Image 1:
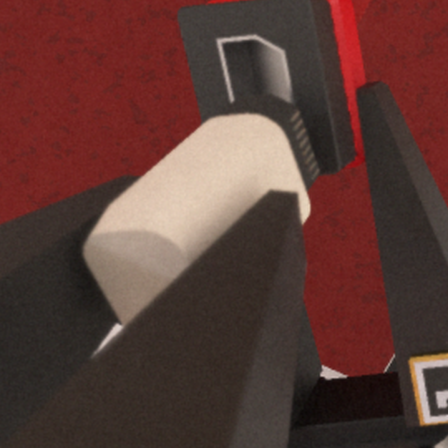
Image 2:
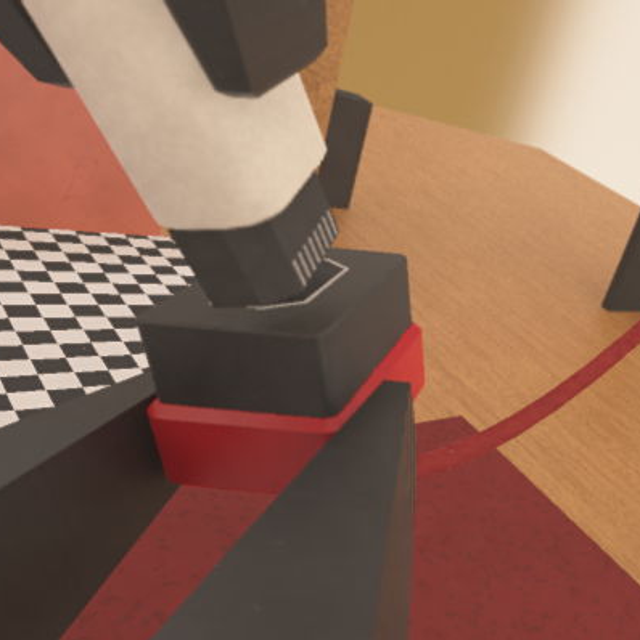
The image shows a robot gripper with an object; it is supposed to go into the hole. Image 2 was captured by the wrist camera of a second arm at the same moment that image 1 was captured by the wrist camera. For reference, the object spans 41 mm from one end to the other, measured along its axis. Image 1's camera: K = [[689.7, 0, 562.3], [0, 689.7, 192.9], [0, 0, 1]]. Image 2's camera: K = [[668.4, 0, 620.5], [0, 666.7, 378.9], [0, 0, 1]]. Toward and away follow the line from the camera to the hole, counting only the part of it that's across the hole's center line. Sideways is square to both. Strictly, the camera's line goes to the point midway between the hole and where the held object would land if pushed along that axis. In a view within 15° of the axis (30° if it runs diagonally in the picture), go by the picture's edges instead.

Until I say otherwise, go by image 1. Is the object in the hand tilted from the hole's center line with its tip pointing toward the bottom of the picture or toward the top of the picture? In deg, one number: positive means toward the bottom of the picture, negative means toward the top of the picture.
-14
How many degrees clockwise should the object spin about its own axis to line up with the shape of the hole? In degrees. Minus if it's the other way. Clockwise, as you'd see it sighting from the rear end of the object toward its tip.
+1
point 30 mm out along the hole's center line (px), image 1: [178, 115]
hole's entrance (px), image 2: [290, 281]
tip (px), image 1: [283, 142]
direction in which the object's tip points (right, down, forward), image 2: [0.05, 0.72, 0.70]
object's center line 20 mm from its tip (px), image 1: [231, 202]
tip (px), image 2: [285, 262]
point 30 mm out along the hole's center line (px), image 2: [251, 46]
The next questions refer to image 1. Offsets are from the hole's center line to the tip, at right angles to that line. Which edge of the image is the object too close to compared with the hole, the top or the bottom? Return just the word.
bottom
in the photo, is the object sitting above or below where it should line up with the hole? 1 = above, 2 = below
2
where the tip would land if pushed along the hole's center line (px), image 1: [295, 136]
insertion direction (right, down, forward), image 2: [-0.08, 0.88, 0.47]
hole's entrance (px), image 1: [260, 93]
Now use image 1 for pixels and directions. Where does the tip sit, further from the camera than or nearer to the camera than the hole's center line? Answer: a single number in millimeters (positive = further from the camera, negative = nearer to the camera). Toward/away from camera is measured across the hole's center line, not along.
-2.3
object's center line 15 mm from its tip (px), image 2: [231, 149]
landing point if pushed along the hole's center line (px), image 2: [293, 306]
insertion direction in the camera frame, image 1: [-0.04, -0.24, 0.97]
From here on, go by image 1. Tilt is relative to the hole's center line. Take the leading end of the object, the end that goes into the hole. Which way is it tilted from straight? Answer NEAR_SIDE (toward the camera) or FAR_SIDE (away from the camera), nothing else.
NEAR_SIDE
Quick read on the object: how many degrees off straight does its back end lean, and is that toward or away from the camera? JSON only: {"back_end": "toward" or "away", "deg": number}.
{"back_end": "away", "deg": 10}
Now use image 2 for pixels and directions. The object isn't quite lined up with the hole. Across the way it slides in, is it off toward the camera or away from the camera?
toward
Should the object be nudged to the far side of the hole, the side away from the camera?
Yes
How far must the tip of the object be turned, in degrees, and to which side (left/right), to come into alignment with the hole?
13 degrees, left
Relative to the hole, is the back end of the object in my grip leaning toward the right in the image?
No
